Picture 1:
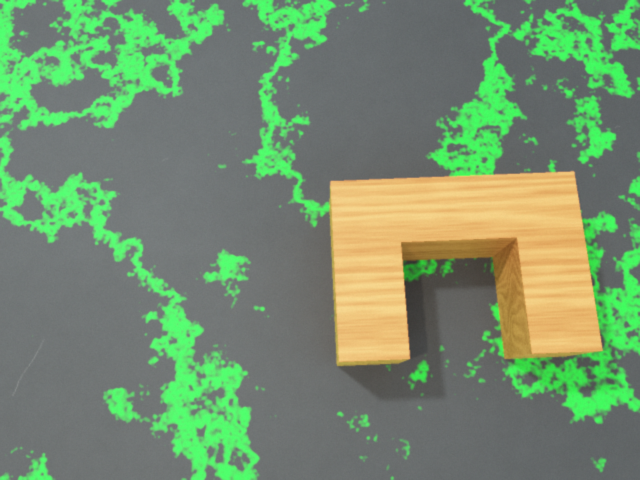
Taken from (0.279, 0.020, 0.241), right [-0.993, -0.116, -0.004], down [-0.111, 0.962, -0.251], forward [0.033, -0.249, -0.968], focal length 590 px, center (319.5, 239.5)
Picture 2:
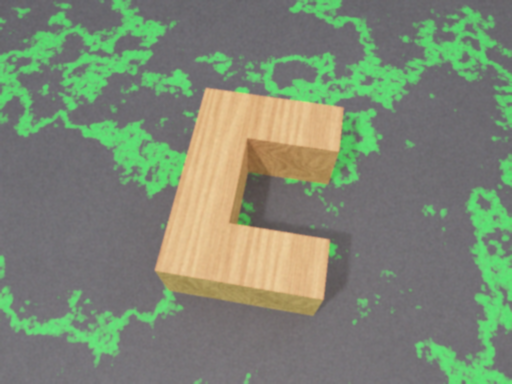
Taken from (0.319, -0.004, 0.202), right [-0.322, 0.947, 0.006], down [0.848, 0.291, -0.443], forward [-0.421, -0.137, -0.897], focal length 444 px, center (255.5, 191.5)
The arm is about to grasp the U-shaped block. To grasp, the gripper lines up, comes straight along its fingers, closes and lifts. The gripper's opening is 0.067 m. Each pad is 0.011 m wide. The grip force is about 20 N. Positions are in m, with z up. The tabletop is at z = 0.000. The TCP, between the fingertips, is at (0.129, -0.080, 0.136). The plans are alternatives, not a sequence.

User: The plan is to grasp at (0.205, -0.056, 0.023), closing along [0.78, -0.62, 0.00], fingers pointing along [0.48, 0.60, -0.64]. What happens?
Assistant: It slips out as the fingers close.

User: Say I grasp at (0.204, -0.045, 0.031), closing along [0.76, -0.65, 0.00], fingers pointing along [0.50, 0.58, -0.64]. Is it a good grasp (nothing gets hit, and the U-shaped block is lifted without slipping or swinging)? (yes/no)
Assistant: no
